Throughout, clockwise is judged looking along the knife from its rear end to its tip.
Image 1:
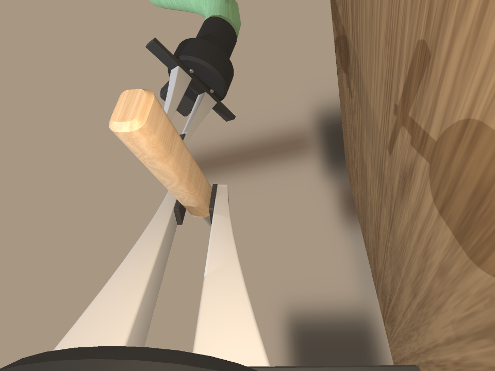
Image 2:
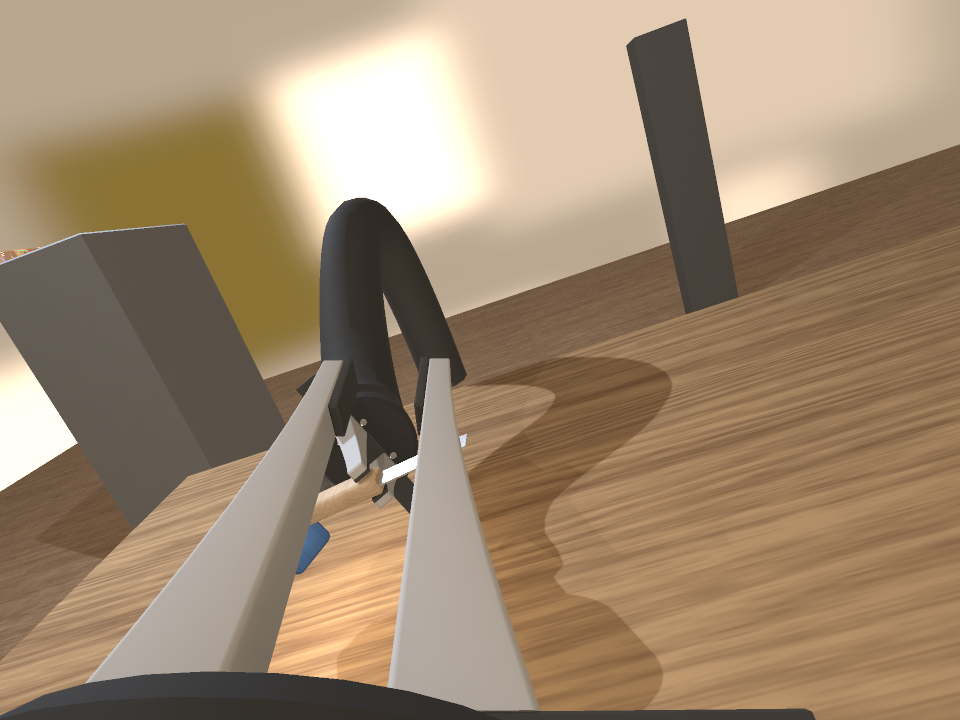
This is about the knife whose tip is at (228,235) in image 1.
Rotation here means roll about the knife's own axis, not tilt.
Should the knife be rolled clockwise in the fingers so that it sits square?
no
